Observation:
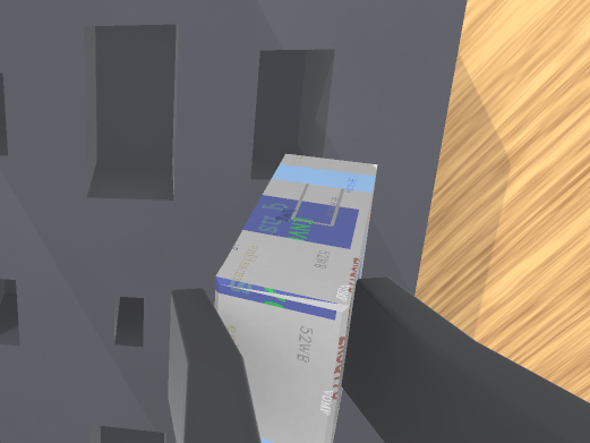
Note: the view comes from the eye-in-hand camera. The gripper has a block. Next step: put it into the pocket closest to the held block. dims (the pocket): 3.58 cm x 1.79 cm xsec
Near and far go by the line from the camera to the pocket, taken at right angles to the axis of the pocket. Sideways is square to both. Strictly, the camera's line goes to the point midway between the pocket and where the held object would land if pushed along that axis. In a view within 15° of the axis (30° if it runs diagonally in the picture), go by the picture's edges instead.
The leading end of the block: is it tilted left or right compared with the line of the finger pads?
right

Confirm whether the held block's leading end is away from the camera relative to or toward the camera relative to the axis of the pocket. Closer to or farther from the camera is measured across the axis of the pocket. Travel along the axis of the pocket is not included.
away

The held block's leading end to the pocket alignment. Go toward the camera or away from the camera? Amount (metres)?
0.0115 m toward

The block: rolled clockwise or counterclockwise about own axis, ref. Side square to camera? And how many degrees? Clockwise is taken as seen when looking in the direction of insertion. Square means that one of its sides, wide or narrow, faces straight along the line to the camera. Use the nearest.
9° counterclockwise

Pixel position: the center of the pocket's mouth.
(290, 117)

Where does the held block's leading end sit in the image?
(321, 235)

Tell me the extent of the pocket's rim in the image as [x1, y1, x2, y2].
[250, 49, 335, 181]

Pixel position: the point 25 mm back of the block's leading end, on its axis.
(302, 293)

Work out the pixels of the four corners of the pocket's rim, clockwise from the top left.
(260, 50), (335, 49), (320, 181), (250, 179)

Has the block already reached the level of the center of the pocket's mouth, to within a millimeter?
no

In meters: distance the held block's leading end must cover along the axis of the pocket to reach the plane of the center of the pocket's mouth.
0.0422 m

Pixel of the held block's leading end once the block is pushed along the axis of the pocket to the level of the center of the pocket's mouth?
(286, 165)
